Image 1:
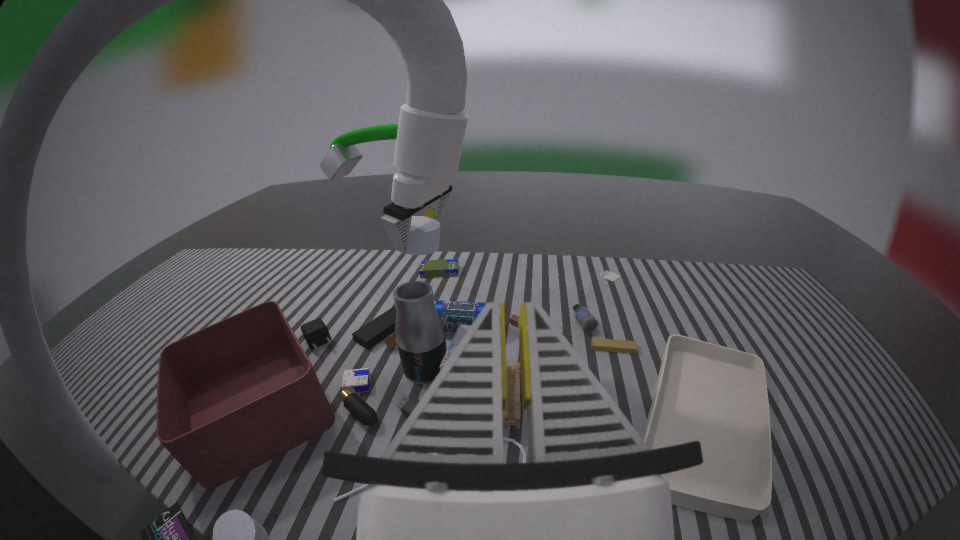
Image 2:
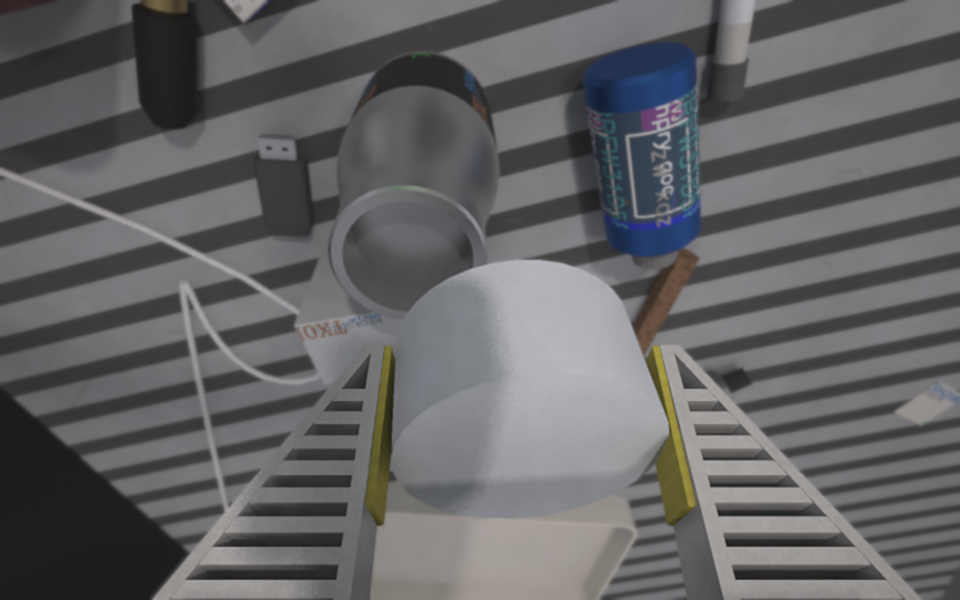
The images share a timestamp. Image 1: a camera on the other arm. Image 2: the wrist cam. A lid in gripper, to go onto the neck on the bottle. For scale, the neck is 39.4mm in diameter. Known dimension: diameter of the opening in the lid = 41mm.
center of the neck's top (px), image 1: (412, 290)
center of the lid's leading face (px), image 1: (416, 245)
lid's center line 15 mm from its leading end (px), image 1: (417, 231)
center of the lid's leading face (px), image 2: (512, 347)
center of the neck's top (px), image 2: (408, 260)
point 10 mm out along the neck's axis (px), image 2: (405, 283)
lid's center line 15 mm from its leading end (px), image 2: (523, 414)
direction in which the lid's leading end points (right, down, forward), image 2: [-0.08, -0.70, 0.71]
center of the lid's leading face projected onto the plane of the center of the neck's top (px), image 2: (499, 244)
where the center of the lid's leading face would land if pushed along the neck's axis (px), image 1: (421, 279)
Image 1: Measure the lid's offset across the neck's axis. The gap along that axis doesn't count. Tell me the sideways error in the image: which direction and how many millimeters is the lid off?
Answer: Right, 10.2 mm
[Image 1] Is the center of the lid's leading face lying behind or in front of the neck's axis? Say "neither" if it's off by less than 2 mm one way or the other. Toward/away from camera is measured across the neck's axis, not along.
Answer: behind
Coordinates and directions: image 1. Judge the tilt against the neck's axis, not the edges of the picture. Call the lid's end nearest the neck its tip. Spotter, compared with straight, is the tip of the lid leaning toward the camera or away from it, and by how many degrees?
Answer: Away from the camera, 3°
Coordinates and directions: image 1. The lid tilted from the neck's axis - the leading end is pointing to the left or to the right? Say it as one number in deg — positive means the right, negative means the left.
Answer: -8
